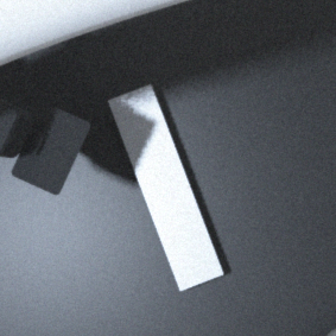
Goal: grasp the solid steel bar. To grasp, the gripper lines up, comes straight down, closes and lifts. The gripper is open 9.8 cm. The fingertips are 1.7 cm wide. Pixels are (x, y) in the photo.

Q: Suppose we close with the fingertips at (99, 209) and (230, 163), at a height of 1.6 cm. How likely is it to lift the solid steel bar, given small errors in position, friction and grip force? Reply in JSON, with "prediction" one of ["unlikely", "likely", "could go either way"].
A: {"prediction": "likely"}
